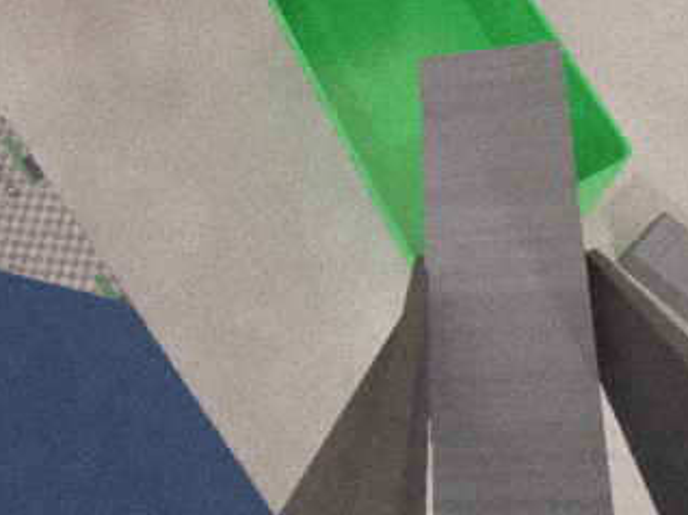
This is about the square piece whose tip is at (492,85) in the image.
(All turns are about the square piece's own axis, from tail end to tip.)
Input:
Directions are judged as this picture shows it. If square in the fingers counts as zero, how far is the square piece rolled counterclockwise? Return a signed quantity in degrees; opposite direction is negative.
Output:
7

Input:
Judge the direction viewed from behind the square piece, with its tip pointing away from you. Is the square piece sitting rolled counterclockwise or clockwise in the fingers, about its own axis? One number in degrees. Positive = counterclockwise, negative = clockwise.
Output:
7

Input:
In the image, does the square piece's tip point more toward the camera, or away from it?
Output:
Away

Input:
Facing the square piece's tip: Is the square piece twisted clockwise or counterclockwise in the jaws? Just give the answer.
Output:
Clockwise

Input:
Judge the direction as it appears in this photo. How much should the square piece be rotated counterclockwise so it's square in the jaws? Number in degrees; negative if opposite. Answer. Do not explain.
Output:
-7
